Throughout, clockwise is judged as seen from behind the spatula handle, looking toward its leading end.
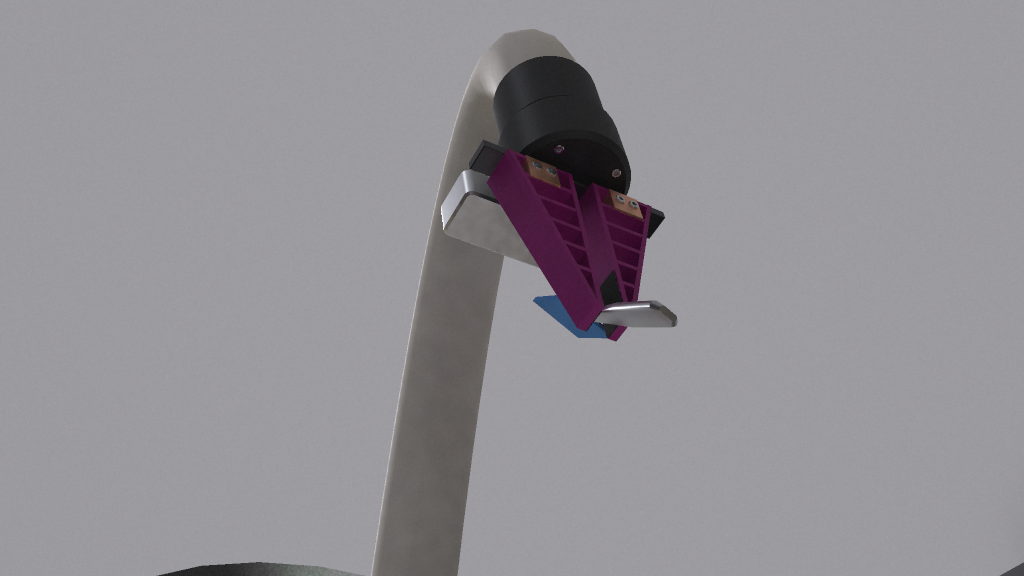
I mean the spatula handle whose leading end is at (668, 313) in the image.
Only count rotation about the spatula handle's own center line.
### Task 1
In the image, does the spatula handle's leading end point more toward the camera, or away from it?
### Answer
Toward
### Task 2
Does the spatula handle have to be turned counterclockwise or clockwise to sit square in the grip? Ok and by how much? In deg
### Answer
20° clockwise
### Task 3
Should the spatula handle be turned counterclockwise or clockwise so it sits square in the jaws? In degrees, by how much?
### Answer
20° clockwise
